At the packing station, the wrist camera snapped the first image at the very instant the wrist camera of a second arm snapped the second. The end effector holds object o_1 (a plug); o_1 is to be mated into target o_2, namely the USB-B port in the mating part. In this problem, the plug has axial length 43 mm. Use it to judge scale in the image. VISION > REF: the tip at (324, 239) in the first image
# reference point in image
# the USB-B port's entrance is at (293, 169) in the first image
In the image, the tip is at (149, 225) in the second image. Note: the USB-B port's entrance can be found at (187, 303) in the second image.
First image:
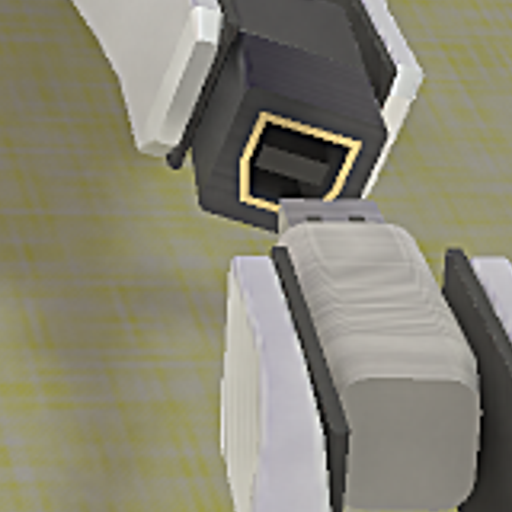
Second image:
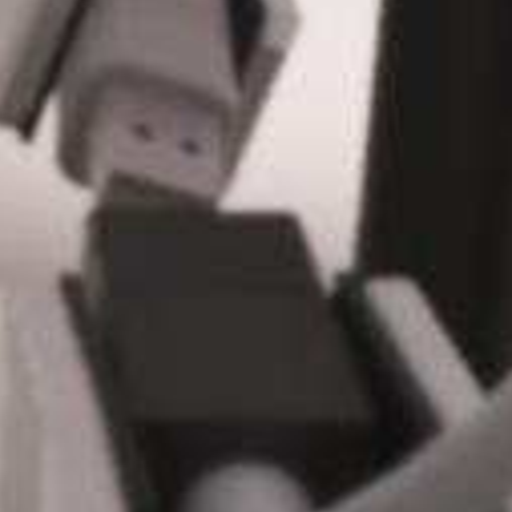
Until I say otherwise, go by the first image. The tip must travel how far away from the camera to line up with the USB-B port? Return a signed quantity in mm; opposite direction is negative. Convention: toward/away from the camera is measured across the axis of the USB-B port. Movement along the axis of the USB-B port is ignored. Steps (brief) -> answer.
The first image: tip at (324, 239), USB-B port at (293, 169)
The second image: tip at (149, 225), USB-B port at (187, 303)
Let g be the gap along the axis, d the offset away from the first image's camera, and s the offset to the right in the first image
s ≈ 1.1 mm
In the first image it looks 6.4 mm out along the axis: 0.45 g + 0.89 d - 0.01 s = 6.4
In the second image it looks 5.8 mm out along the axis: 0.42 g - 0.58 d + 0.7 s = 5.8
Solving: g = 12.9 mm, d = 0.7 mm
So: -0.7
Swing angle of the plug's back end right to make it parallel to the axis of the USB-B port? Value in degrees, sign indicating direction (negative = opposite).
-2
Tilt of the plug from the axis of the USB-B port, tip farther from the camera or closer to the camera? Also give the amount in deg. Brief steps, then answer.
If it were straight, the plug would be seen about 29° from end-on
It's seen about 20° from end-on
Its back end leans 29 - 20 = 9° closer to the camera, so its tip points farther from the camera
So: farther, 9°
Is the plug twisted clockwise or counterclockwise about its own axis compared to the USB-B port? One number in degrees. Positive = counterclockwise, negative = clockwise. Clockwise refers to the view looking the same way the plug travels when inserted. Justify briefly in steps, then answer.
Across its tip, its midline runs from (277, 238) to (371, 240)
Matched to the USB-B port, that would run from (280, 225) to (368, 253)
So it's rolled about 18° counterclockwise
So: 18
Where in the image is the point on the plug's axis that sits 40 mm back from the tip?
(398, 427)
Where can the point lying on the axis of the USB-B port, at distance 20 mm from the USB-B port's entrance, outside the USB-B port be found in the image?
(319, 275)
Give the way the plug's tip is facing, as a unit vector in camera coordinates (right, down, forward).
[0.04, -0.31, 0.95]
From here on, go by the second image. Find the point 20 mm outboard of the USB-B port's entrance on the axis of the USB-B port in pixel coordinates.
(159, 188)
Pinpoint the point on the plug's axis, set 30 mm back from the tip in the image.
(139, 28)
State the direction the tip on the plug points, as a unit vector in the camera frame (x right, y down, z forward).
[-0.12, 0.49, -0.86]
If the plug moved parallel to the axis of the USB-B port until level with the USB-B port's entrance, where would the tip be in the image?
(167, 302)
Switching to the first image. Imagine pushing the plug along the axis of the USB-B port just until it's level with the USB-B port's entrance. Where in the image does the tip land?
(306, 173)
